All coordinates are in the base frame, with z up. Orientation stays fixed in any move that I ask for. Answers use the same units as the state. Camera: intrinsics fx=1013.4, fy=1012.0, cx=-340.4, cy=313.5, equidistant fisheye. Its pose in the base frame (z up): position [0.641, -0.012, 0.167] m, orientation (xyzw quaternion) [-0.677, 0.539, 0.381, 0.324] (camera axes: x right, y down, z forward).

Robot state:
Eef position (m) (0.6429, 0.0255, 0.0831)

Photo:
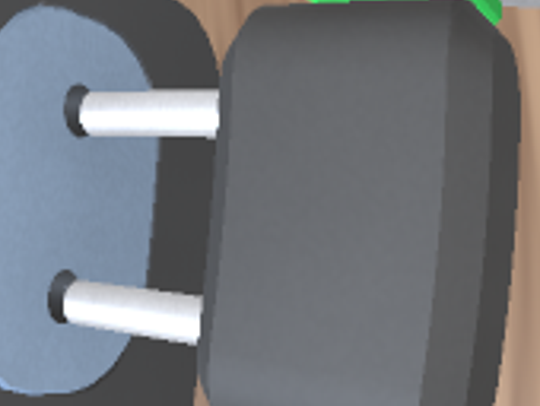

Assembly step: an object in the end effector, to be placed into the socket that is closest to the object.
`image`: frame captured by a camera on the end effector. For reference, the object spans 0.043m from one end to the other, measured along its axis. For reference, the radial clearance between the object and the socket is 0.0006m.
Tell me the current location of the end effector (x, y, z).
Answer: (0.6429, 0.0255, 0.0831)
